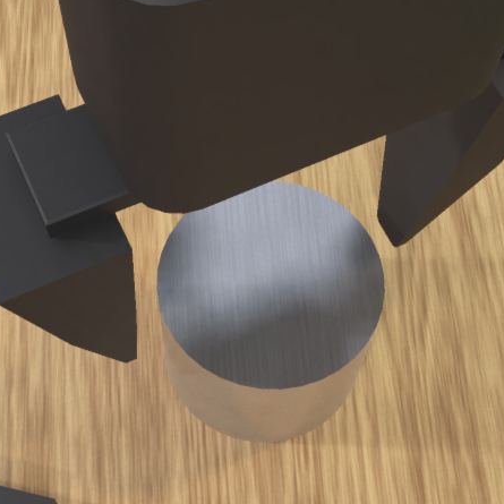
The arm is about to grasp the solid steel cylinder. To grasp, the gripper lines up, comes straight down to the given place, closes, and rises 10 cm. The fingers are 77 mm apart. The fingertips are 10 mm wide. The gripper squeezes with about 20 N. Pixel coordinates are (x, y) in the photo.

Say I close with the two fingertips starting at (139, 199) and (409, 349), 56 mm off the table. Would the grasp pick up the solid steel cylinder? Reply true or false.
false
